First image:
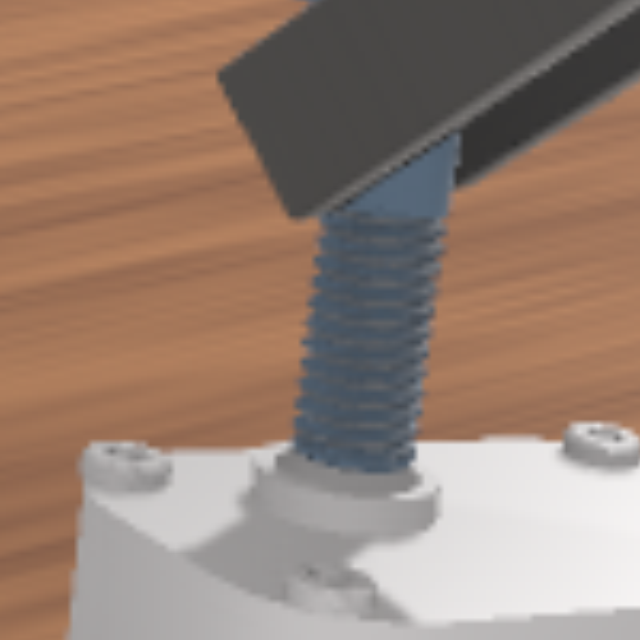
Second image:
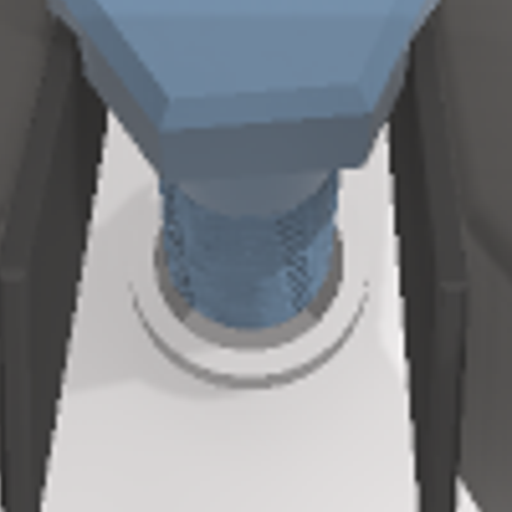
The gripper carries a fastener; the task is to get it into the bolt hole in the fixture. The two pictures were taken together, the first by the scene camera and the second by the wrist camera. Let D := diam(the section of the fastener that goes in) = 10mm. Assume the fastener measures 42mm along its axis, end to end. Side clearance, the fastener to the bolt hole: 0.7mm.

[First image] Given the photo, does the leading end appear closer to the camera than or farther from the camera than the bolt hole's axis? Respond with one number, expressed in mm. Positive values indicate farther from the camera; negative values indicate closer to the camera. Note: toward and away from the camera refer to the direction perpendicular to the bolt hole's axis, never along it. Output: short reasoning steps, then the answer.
The first image: leading end at (352, 454), bolt hole at (348, 470)
The second image: leading end at (248, 253), bolt hole at (249, 257)
Let g be the gap along the axis, d the offset away from the first image's camera, and s the offset to the right in the first image
s ≈ 0.1 mm
In the first image it looks 1.3 mm out along the axis: 0.96 g + 0.28 d = 1.3
In the second image it looks 0.0 mm across the axis (right is positive): 0.87 d + 0.49 s = 0.0
Solving: g = 1.4 mm, d = -0.1 mm
Final answer: -0.1
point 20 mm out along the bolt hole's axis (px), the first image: (381, 218)
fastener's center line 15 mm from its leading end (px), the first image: (377, 266)
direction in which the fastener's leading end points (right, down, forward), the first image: [-0.19, 0.91, 0.38]
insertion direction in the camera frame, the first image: [-0.19, 0.91, 0.38]
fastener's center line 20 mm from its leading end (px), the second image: (248, 130)
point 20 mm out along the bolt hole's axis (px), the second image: (248, 137)
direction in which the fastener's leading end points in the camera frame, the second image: [0.01, 0.46, 0.89]
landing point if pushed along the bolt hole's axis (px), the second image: (249, 260)
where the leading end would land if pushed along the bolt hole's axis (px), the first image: (349, 470)
